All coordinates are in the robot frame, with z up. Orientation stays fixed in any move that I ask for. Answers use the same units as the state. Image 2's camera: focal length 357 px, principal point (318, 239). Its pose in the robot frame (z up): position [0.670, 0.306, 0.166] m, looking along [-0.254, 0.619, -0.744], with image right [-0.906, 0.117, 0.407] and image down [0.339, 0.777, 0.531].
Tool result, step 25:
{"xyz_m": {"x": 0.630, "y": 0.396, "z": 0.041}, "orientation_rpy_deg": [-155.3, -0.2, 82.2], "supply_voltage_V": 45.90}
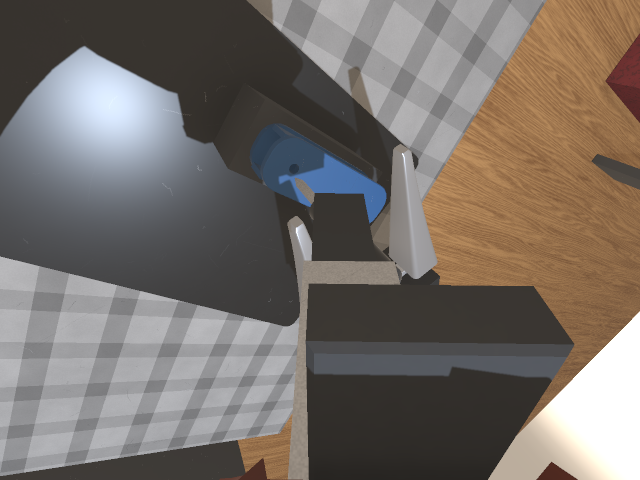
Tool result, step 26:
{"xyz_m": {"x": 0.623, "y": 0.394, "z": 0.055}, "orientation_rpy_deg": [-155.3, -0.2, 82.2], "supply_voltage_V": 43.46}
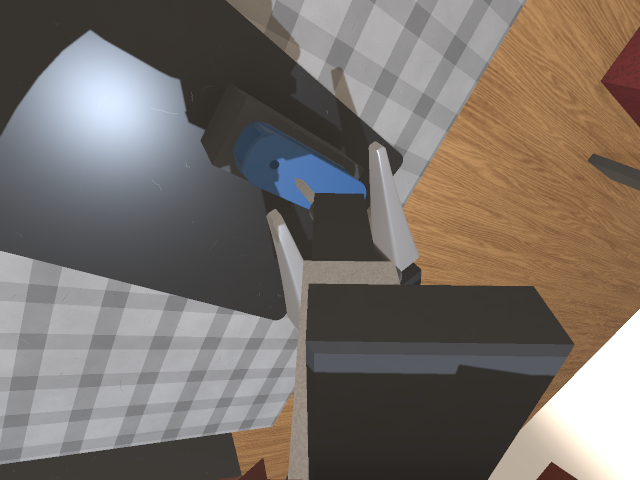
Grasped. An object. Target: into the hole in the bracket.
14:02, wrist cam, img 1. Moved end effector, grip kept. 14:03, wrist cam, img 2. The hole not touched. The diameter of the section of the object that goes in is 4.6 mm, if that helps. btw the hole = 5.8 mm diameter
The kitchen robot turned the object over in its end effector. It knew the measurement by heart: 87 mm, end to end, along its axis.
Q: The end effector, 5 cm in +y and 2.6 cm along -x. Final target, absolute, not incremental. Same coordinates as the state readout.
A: {"x": 0.597, "y": 0.444, "z": 0.055}

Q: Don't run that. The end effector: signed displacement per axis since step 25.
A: {"x": -0.007, "y": -0.002, "z": 0.014}
